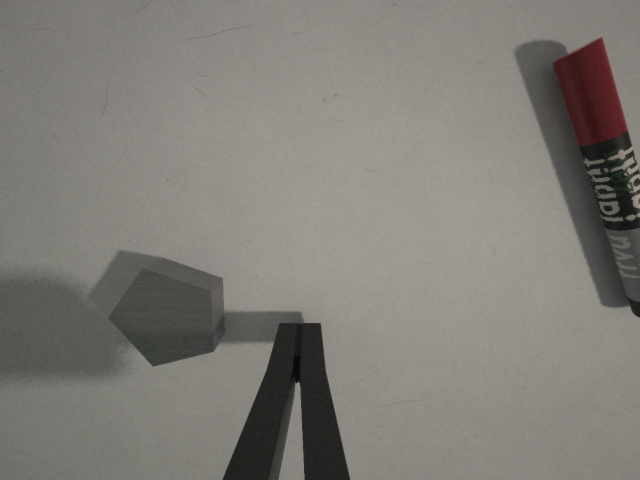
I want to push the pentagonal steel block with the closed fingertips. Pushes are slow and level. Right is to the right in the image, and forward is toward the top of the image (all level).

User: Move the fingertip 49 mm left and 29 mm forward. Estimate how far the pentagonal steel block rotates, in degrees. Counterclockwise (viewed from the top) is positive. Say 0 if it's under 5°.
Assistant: 13

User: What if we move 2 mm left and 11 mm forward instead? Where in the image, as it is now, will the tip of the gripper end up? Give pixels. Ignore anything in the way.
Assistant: (296, 318)
